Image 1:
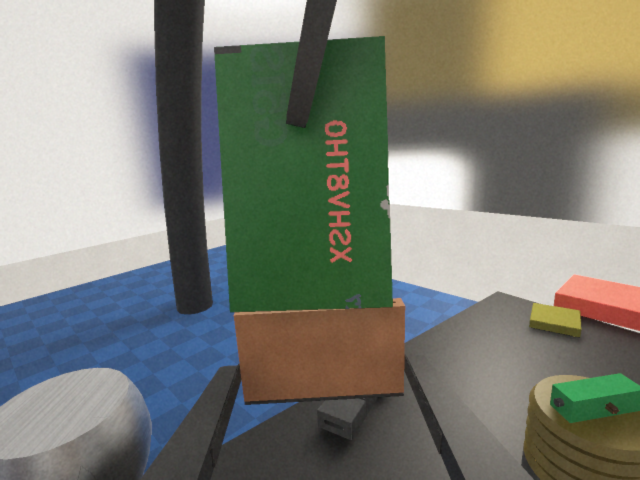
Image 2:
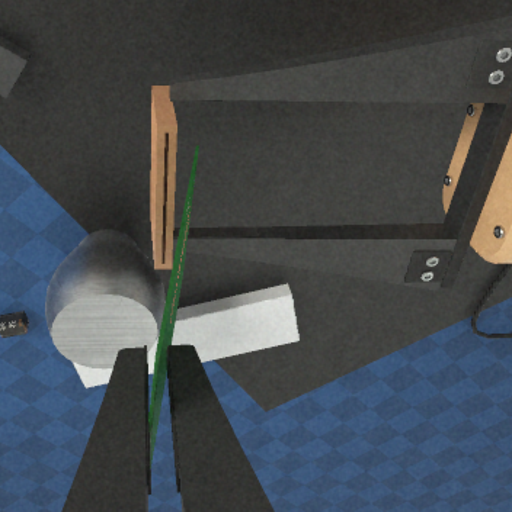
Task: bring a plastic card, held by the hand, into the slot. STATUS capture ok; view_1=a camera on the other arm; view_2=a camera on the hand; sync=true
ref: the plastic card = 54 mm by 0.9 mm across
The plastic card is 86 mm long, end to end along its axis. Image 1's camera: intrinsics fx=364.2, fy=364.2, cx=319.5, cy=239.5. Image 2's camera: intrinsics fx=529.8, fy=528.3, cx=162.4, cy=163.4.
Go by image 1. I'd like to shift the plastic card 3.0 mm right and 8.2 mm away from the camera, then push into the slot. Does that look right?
No. Tilt the plastic card's back end 12° toward the camera, pivoting on its tip. Roll it 3° counterclockwise, as seen from its back end. Then make that move, and slide it straight in.

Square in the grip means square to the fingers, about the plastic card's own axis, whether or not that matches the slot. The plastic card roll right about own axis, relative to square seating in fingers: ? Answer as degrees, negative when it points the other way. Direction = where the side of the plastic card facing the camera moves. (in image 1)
-6

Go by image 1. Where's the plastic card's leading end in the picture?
[310, 309]

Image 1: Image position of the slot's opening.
[319, 306]

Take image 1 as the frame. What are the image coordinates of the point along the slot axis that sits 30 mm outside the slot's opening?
[315, 224]

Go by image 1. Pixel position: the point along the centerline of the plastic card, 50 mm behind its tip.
[303, 157]

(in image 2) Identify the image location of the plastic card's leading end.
[189, 214]

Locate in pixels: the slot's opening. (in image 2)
[165, 202]

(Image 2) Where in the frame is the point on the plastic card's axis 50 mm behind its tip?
[170, 319]

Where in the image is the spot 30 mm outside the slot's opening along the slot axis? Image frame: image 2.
[171, 258]

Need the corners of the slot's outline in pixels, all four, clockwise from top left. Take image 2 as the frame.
[165, 135], [168, 135], [165, 261], [161, 261]

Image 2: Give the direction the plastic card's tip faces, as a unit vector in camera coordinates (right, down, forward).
[0.14, -0.48, 0.87]

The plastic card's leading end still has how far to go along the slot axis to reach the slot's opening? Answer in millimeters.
3.0 mm

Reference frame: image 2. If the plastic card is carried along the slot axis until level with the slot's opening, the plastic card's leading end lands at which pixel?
[188, 209]

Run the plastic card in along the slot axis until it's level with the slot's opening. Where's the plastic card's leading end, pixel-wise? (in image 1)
[311, 317]

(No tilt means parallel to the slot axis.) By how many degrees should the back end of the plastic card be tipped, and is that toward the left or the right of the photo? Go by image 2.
12°, toward the right.
